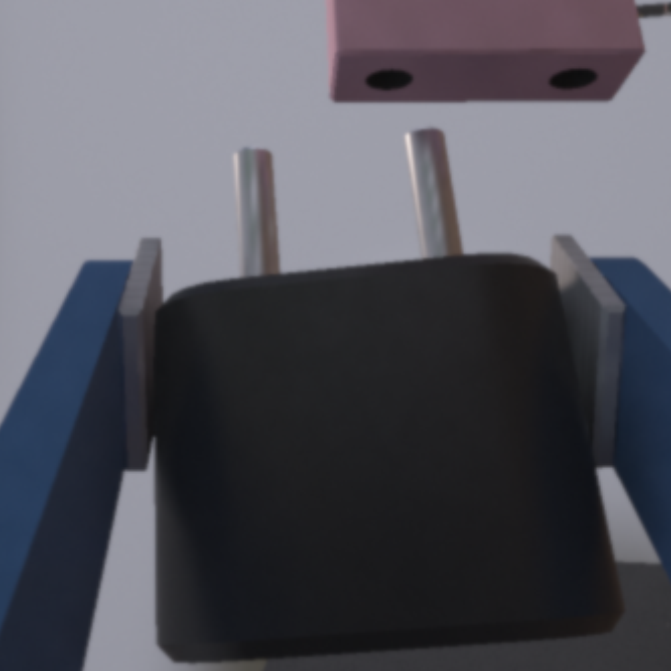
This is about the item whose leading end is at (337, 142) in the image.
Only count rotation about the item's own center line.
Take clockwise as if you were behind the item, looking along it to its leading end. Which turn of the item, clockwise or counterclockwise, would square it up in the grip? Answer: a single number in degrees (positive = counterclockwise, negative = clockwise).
-8
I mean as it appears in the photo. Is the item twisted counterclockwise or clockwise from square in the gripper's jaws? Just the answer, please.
Counterclockwise
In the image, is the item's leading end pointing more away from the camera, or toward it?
Away
